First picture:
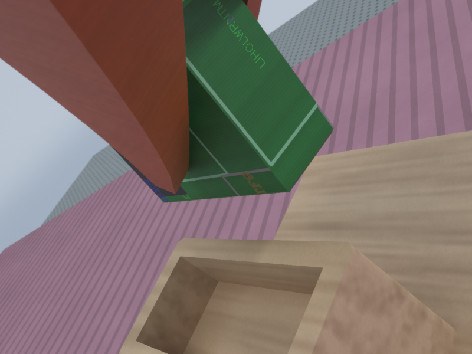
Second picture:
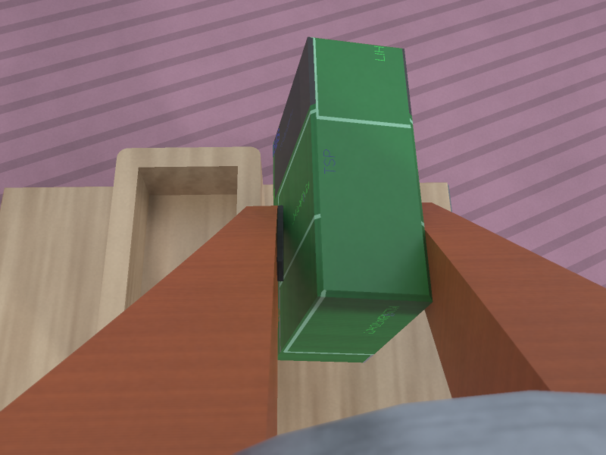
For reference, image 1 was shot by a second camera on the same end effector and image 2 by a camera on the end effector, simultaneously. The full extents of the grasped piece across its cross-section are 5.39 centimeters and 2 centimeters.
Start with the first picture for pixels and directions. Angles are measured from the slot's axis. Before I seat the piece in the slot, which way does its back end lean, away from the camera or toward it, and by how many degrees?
Away from the camera, by 3 degrees.
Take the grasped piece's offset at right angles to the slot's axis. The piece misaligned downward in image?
No
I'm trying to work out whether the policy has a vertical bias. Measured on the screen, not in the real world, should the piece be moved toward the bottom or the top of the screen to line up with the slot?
Bottom
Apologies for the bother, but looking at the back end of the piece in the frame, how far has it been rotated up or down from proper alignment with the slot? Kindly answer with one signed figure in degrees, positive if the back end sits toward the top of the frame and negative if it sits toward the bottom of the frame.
+11°
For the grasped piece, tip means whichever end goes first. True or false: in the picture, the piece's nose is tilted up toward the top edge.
False
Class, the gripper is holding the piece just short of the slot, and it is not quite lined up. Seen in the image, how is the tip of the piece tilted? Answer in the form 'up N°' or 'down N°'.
down 11°
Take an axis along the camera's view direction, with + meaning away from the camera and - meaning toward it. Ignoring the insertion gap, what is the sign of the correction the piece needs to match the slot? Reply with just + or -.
-
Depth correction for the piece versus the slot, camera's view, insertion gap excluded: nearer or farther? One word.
nearer
